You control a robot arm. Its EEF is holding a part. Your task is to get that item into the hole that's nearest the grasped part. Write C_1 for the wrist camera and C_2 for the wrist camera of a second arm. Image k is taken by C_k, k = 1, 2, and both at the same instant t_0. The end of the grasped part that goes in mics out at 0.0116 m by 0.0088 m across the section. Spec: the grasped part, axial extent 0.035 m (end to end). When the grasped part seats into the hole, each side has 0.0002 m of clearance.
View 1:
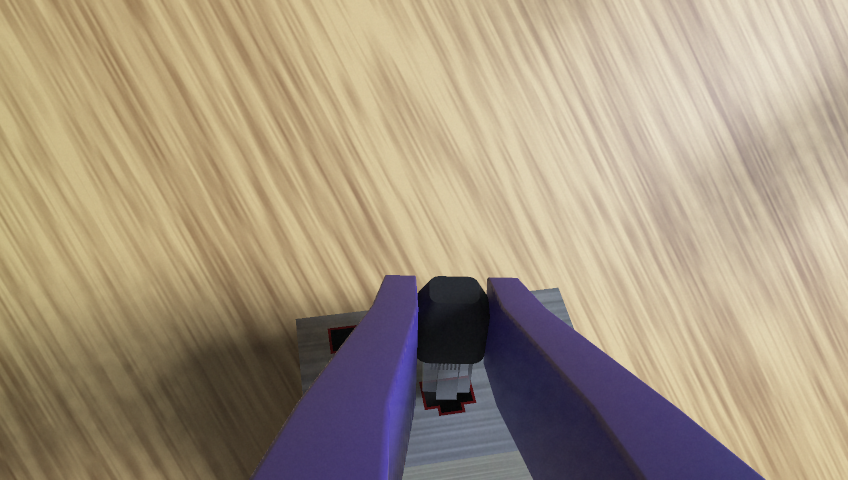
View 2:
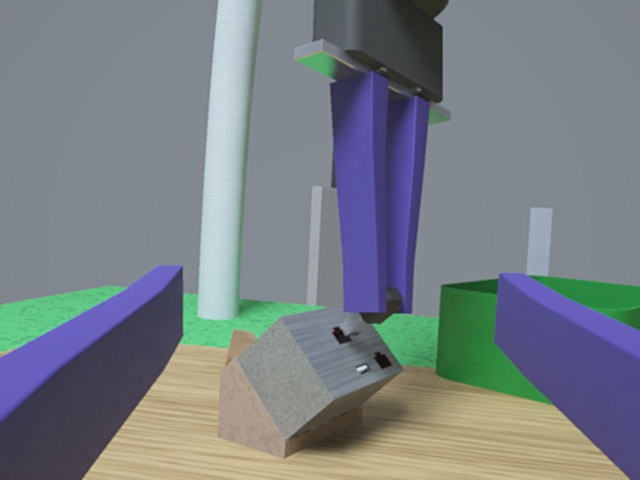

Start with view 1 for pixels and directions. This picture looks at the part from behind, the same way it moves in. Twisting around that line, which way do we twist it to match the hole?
Counterclockwise.
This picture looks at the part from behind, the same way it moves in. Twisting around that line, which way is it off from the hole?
Clockwise.
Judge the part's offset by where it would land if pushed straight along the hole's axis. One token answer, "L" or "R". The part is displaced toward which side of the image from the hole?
L
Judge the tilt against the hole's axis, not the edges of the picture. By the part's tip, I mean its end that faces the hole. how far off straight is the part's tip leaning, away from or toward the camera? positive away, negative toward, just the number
-3°
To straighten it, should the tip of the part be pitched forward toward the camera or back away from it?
The tip should be pitched back away from the camera.
